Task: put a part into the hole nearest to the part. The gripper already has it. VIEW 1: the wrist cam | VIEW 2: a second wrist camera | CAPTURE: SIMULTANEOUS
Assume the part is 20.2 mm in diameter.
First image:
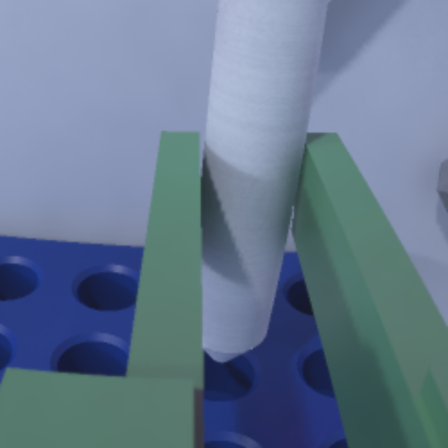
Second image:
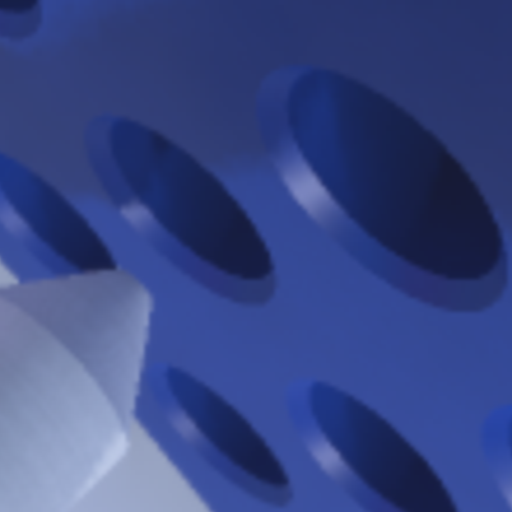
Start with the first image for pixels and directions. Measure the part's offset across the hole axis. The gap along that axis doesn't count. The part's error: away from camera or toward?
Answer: Toward the camera.
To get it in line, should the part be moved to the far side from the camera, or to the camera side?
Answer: To the far side from the camera, 5.4 mm.
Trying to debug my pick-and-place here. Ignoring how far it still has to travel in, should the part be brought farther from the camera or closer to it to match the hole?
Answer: Farther
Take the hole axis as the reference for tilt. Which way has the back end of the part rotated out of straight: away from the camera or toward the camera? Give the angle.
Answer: Toward the camera, 2°
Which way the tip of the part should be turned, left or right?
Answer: It should be turned to the right.
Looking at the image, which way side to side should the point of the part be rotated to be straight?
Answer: Right
